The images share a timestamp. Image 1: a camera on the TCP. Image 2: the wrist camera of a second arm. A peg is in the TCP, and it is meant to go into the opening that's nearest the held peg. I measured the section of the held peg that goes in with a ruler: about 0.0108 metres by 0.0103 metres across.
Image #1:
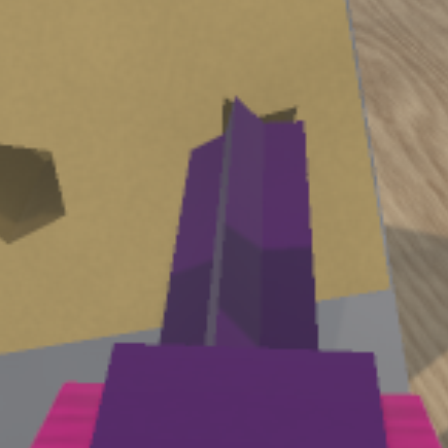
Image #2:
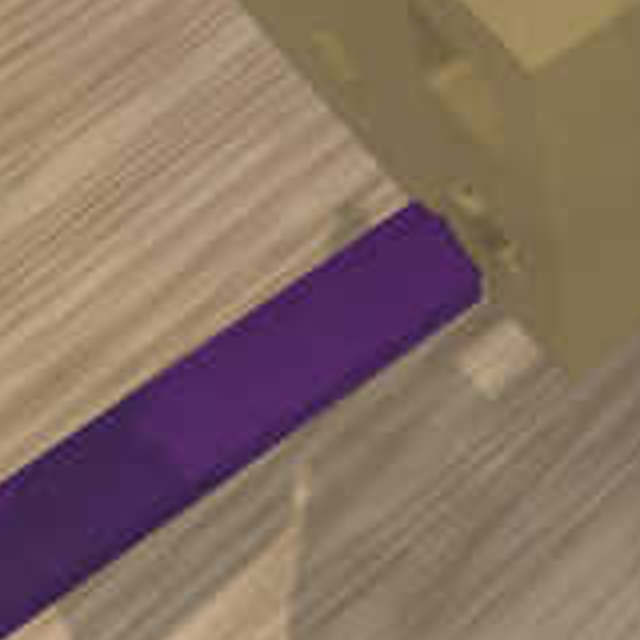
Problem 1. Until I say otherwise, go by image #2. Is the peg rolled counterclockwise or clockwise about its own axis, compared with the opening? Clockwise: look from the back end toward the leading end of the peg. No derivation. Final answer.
clockwise
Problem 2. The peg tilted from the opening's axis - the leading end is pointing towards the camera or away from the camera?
towards
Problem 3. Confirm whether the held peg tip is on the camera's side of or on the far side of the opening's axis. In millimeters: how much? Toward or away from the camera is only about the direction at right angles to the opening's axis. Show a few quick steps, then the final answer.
Image #2: leading end at [454, 246], opening at [487, 228]
Image #1: leading end at [252, 152], opening at [253, 150]
Let g be the gap along the axis, d the offset away from image #2's camera, and s the offset downward in image #2
s ≈ -0.4 mm
In image #2 it looks 3.2 mm out along the axis: 0.97 g + 0.22 d = 3.2
In image #1 it looks 0.2 mm out along the axis: 0.29 g + 0.91 d + 0.29 s = 0.2
Solving: g = 3.5 mm, d = -0.8 mm
Answer: camera's side, 0.8 mm
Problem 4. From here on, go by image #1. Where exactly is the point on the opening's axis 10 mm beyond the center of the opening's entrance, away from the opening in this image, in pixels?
[253, 183]
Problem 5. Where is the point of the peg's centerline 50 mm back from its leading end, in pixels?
[241, 426]
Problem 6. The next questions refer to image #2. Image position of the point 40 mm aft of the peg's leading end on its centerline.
[60, 521]
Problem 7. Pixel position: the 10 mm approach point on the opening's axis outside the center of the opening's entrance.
[396, 292]
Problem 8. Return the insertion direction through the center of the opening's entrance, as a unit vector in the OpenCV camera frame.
[0.78, -0.56, 0.27]
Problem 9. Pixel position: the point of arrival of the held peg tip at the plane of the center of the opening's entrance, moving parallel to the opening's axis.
[486, 223]
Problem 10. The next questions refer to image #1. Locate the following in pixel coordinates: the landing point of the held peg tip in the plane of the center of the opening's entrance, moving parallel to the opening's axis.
[252, 141]
